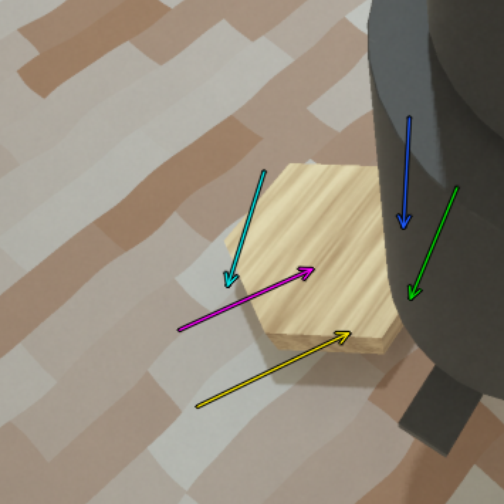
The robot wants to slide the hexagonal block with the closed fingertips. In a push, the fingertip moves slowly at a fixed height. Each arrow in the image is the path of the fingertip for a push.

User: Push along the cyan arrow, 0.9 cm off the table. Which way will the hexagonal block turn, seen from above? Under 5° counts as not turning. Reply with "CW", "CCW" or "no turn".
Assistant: CCW
